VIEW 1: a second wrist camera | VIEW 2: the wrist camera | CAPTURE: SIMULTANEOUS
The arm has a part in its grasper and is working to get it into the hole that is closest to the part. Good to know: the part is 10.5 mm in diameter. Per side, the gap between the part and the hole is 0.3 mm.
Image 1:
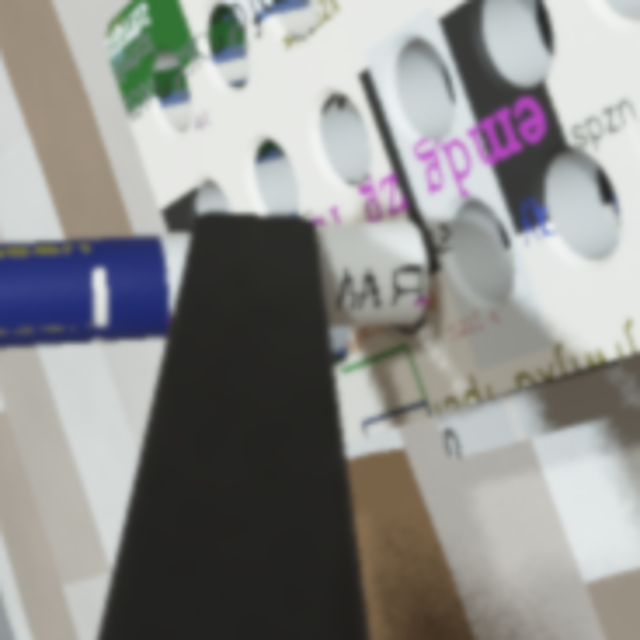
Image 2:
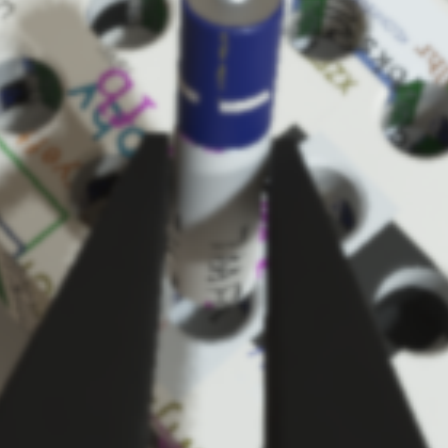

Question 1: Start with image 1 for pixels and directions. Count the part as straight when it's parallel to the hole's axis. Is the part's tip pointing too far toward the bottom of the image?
Yes
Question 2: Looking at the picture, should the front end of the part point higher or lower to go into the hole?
higher
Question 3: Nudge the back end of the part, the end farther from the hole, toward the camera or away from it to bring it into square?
Toward the camera
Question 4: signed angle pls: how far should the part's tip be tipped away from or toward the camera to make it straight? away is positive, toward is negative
+15°
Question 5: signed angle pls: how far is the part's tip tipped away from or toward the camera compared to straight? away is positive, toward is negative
-15°
